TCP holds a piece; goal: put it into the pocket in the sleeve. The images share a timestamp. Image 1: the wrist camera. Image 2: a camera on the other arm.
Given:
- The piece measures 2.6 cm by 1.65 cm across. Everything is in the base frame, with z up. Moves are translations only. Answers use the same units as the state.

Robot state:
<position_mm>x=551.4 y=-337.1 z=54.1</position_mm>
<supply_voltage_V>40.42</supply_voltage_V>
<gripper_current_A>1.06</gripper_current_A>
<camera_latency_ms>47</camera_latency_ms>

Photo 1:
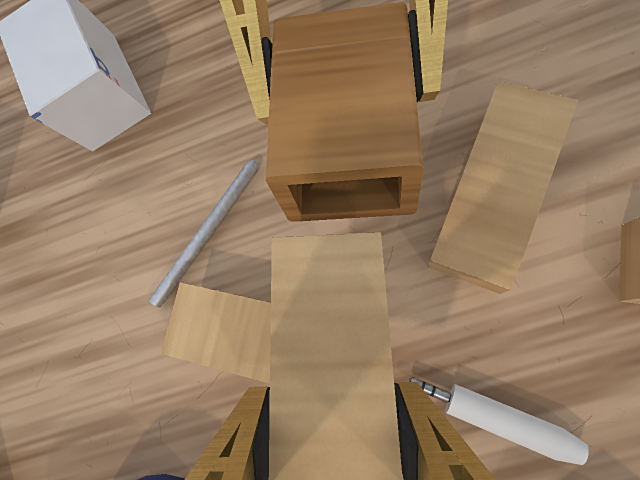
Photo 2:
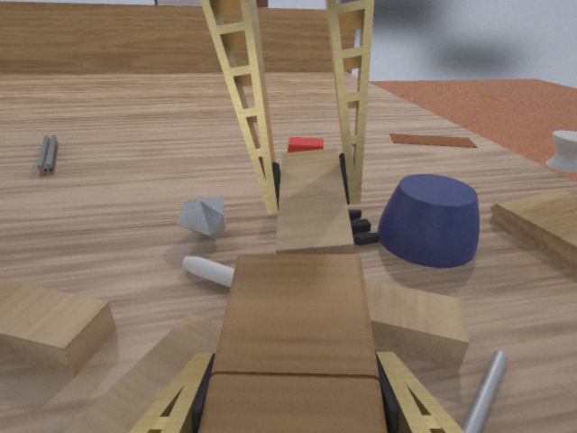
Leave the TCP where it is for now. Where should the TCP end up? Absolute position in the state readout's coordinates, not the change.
x=551.4 y=-337.1 z=54.1
